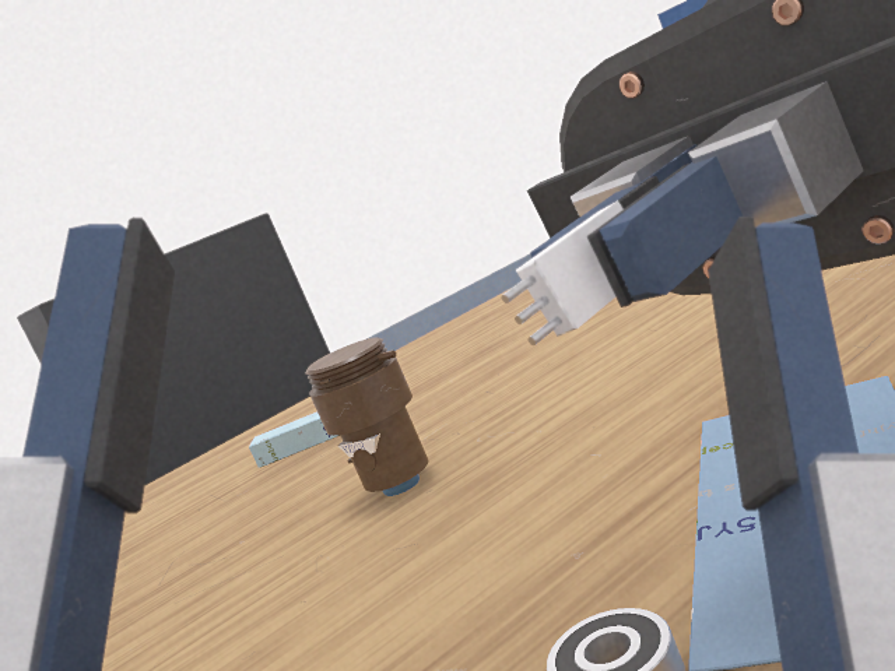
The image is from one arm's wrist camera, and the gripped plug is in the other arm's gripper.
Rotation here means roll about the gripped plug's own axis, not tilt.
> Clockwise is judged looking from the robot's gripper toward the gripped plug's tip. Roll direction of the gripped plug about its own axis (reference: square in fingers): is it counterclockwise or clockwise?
clockwise
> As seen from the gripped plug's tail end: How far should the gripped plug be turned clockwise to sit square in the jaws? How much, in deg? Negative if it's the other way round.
-8
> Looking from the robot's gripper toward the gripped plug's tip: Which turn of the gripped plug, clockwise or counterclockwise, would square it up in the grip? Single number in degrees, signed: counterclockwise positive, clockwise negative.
+8
